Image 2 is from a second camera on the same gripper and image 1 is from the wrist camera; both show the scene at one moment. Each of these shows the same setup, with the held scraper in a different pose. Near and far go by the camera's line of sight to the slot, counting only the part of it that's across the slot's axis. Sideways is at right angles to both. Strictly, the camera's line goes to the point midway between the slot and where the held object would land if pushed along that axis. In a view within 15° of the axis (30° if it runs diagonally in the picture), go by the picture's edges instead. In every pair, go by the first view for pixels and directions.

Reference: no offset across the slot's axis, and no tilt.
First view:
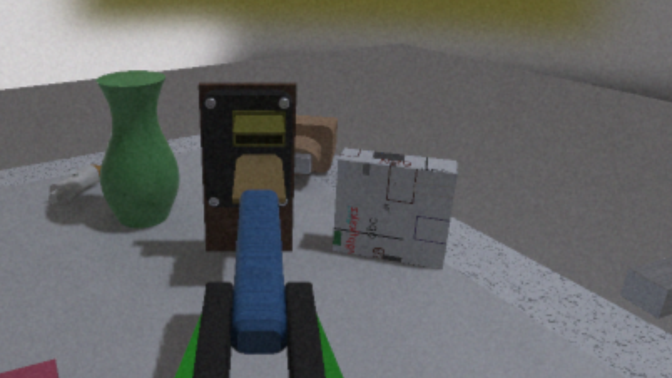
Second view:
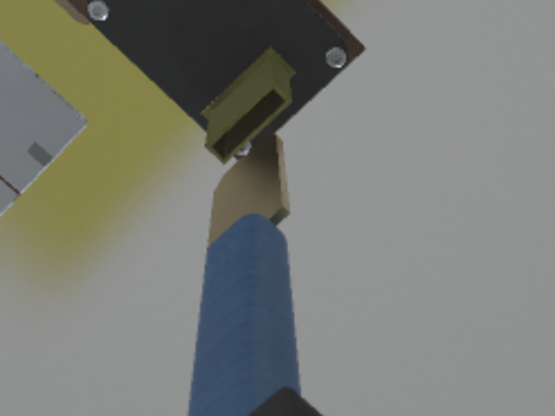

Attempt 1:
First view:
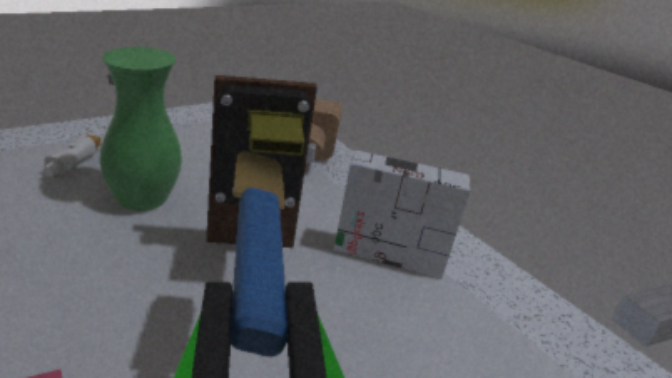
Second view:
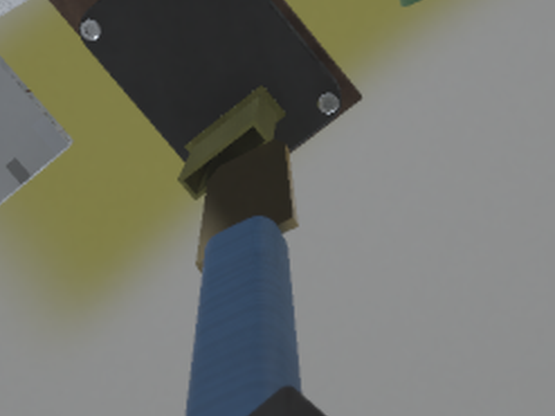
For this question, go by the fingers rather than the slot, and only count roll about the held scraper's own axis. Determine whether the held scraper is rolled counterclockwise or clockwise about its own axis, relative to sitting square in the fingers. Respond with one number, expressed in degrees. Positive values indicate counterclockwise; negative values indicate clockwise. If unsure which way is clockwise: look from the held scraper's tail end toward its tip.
-17
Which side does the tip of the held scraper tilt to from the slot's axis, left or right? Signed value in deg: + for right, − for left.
0
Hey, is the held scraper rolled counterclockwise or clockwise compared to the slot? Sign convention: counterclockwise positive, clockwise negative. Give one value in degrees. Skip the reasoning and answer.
-12
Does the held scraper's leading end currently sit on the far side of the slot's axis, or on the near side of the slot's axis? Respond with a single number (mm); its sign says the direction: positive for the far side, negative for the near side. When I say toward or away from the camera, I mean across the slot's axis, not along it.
-1.5
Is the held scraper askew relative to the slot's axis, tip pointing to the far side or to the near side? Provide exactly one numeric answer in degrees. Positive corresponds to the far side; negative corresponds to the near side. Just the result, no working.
6
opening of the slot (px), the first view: (277, 146)
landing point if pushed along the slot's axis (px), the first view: (258, 144)

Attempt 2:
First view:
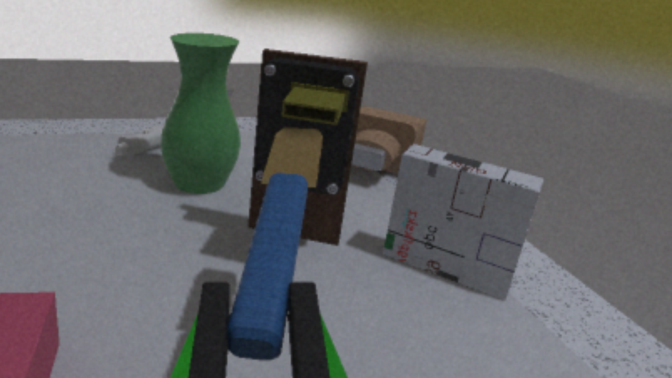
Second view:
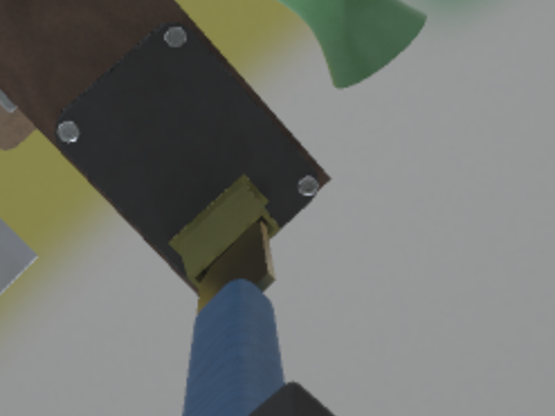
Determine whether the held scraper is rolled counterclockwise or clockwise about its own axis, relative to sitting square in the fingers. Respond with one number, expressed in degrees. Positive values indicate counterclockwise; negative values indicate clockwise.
2
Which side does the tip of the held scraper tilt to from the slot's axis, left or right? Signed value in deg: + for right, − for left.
-8
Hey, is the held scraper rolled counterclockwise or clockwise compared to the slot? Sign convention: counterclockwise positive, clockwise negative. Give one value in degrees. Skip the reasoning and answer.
5
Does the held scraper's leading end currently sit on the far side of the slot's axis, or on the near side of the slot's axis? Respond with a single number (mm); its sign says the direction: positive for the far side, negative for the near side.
5.9
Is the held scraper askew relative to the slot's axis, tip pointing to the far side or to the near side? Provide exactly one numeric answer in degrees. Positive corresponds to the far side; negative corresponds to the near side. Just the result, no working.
-5
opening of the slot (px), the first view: (309, 113)
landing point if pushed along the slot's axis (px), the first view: (304, 123)

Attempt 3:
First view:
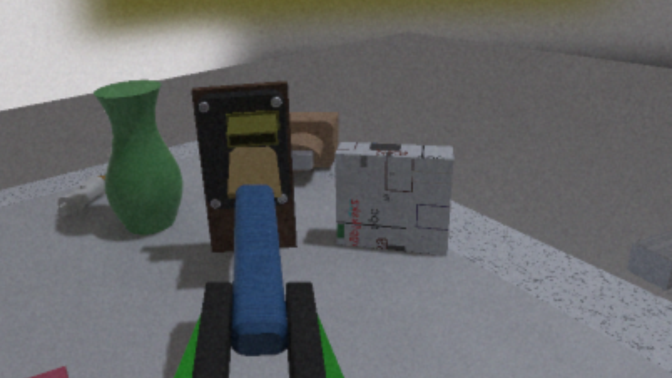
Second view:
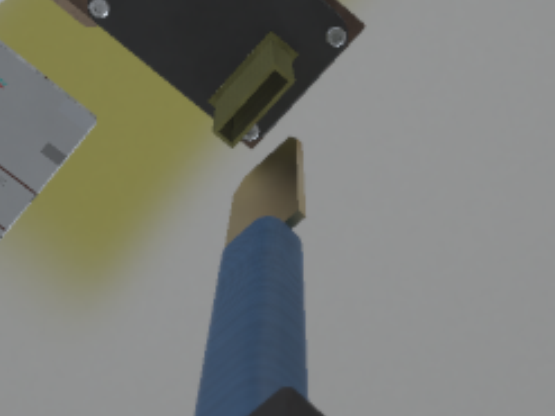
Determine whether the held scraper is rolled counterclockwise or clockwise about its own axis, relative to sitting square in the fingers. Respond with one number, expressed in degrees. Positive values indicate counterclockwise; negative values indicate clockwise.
0
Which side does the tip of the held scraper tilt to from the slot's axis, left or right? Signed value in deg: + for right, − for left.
-2
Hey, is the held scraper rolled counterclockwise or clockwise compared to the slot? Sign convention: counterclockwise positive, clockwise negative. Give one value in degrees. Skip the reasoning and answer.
-4
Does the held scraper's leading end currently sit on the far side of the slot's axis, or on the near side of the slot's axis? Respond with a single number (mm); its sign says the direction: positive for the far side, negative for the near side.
-6.1
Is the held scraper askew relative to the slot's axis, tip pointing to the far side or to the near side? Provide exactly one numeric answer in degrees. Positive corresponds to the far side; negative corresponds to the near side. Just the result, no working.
-2
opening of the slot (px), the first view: (252, 139)
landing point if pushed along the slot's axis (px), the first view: (253, 129)
